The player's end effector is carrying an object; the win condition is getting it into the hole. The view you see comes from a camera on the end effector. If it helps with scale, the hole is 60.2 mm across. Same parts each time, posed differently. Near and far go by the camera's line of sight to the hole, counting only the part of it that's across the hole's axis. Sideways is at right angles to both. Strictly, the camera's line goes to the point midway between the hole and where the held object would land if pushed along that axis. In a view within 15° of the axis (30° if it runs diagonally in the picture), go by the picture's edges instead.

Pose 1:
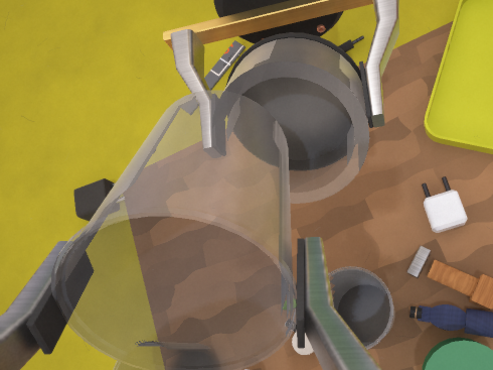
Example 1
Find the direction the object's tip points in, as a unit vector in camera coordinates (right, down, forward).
[-0.04, -0.61, 0.79]

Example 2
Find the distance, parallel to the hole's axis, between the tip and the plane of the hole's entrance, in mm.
30.7 mm

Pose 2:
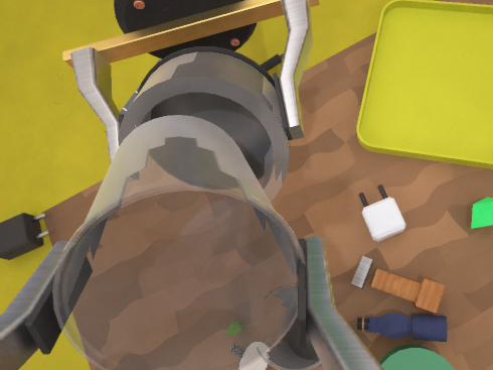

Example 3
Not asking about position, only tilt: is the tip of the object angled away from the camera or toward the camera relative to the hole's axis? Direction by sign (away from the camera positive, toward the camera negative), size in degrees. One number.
12

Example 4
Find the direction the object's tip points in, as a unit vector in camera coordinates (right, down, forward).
[-0.29, -0.44, 0.85]

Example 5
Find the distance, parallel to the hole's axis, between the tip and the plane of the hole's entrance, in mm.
17.6 mm

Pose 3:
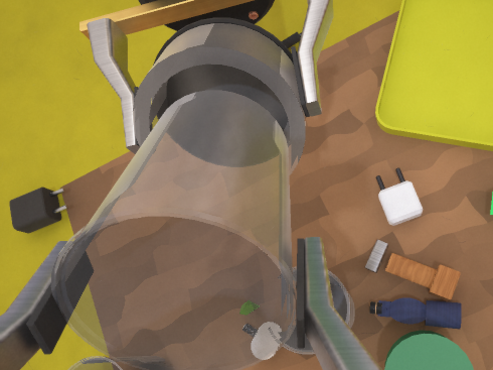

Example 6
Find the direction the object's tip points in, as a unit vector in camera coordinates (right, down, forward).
[-0.04, -0.61, 0.79]

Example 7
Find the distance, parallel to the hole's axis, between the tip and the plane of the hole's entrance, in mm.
17.8 mm

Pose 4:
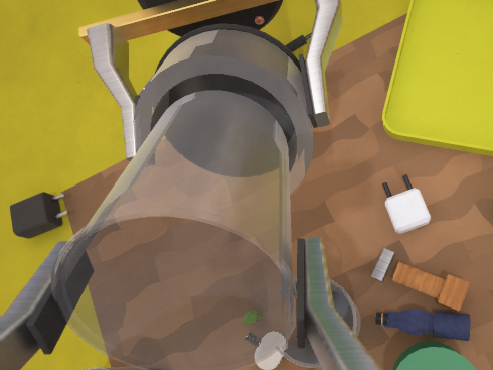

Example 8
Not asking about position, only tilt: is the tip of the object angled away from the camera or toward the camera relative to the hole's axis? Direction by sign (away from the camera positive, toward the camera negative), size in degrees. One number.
0

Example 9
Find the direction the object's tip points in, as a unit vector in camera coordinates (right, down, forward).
[-0.04, -0.61, 0.79]

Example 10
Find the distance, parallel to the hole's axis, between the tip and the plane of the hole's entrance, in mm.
7.3 mm

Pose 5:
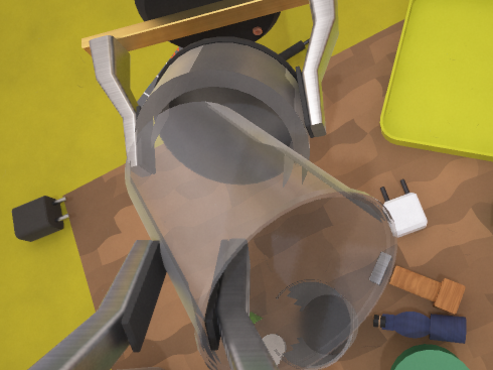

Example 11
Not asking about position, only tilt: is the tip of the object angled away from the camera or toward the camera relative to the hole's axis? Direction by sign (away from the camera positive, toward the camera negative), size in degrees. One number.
15

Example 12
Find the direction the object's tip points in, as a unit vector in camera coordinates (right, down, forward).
[-0.56, -0.49, 0.67]

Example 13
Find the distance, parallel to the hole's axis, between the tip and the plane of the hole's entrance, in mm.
18.4 mm

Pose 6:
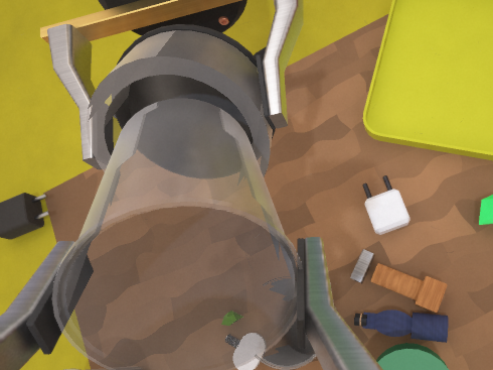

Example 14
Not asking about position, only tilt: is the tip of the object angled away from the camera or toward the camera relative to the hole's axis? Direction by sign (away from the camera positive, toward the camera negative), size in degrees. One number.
8

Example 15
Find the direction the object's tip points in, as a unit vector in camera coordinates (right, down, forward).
[-0.24, -0.55, 0.80]

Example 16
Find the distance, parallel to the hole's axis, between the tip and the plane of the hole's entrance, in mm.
7.7 mm

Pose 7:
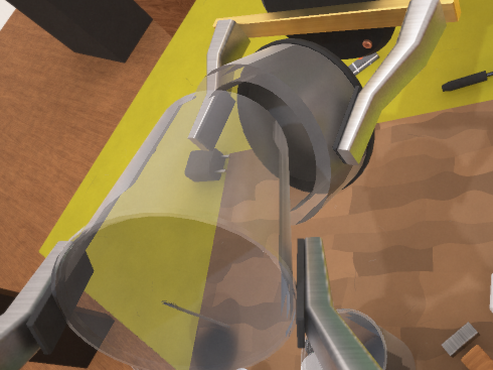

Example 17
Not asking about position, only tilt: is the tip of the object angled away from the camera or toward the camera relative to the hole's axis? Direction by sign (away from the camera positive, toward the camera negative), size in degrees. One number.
26

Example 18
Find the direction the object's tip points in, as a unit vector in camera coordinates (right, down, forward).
[-0.04, -0.61, 0.79]

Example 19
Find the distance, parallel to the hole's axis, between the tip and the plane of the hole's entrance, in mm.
14.5 mm

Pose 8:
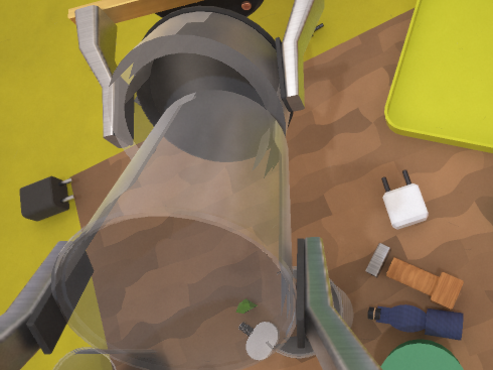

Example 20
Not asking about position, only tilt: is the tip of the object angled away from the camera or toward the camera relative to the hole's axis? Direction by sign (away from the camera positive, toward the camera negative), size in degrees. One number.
2

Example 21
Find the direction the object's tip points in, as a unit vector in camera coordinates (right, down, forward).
[-0.04, -0.61, 0.79]

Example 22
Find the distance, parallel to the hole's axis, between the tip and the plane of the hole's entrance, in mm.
12.4 mm
